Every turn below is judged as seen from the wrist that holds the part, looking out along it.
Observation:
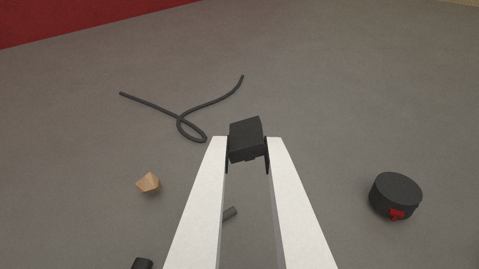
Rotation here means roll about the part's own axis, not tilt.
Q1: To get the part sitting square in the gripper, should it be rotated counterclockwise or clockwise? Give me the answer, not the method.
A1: Clockwise
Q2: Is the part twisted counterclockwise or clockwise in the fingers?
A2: Counterclockwise
